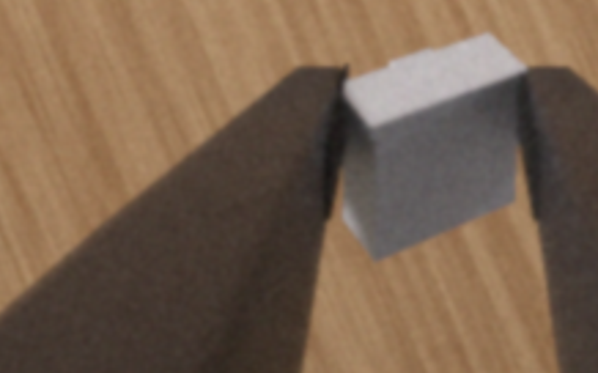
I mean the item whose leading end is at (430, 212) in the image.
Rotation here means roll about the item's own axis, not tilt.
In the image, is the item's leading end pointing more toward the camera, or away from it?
Away
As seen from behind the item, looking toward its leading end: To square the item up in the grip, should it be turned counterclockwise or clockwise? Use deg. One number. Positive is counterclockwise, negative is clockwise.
-31.3
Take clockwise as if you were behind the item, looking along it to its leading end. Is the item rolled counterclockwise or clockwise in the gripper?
Counterclockwise
